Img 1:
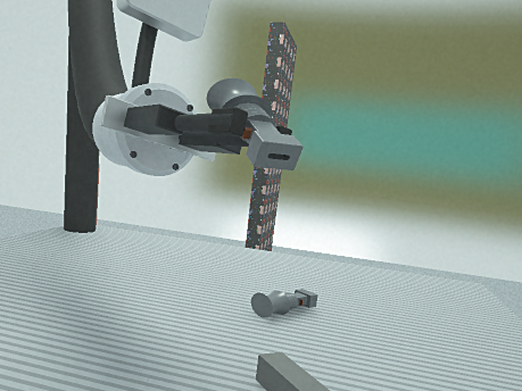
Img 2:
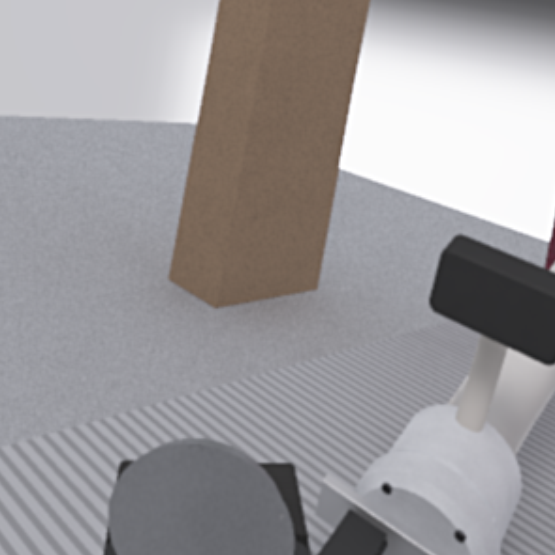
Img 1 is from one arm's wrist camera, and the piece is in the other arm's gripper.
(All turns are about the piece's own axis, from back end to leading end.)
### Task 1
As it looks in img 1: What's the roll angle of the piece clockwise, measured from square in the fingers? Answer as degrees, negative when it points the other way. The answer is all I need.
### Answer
-13
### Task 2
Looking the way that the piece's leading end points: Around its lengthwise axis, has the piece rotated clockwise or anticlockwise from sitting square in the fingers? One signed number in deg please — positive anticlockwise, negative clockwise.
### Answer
-13
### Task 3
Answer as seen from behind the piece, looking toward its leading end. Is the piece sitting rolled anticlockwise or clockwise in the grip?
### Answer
Clockwise
